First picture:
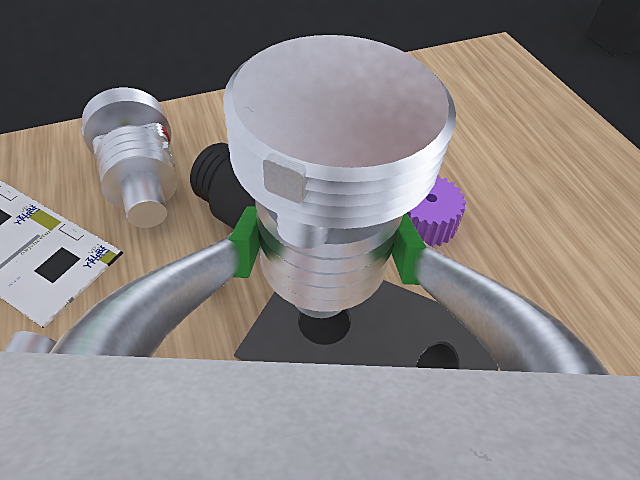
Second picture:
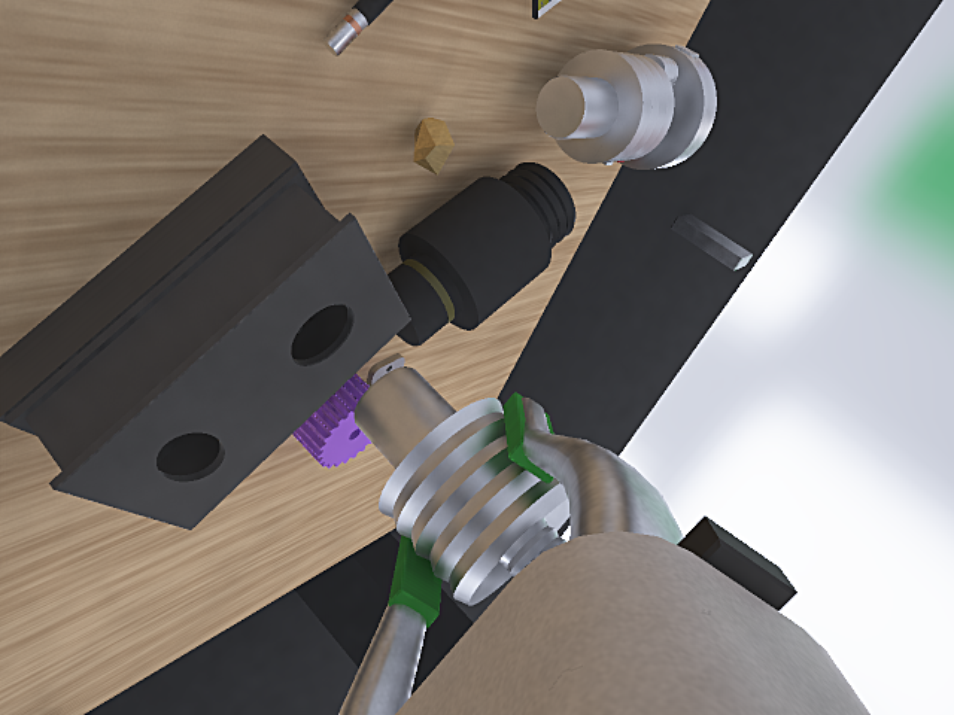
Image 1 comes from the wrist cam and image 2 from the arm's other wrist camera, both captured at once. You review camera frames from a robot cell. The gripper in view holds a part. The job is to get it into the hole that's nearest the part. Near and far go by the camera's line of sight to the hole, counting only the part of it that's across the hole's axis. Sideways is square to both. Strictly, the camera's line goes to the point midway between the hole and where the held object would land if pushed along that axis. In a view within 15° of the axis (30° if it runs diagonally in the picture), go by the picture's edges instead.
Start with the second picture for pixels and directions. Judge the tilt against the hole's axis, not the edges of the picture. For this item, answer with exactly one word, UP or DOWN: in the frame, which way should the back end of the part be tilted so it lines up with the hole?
UP

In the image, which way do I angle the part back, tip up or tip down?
Tip down

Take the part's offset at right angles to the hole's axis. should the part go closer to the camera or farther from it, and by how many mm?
farther from the camera, 6 mm
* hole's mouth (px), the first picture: (324, 320)
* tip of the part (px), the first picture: (320, 293)
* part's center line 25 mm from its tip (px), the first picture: (323, 257)
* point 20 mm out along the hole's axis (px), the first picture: (324, 298)
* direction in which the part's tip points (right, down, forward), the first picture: [-0.05, 0.60, 0.80]
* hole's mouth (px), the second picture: (323, 335)
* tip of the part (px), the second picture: (384, 395)
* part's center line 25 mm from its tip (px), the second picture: (439, 454)
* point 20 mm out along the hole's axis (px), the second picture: (363, 374)
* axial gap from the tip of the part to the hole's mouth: 33 mm
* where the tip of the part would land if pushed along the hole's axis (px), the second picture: (316, 329)
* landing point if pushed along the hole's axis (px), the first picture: (319, 330)
